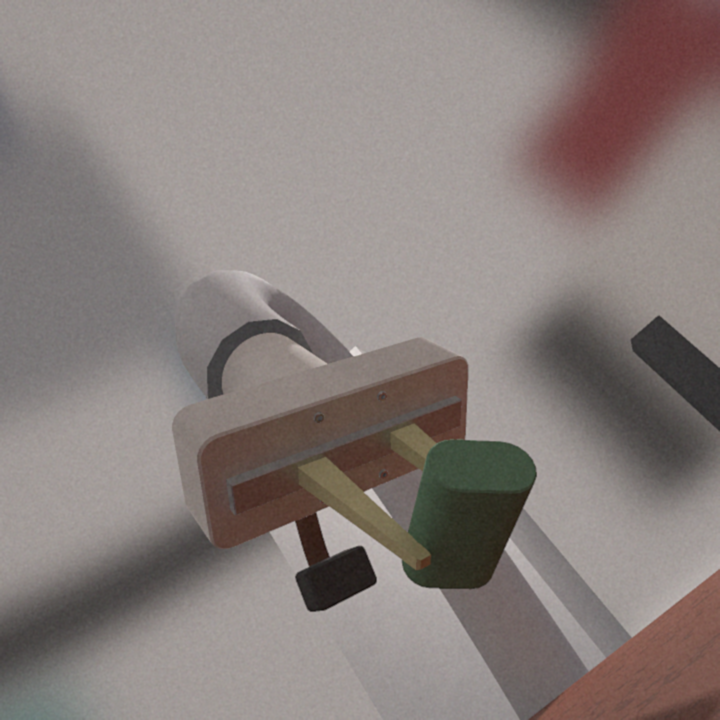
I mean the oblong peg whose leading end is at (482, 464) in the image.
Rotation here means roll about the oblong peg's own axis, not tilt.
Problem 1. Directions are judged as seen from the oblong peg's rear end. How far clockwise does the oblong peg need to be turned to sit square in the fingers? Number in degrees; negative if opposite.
30.8
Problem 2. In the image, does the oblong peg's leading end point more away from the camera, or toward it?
toward
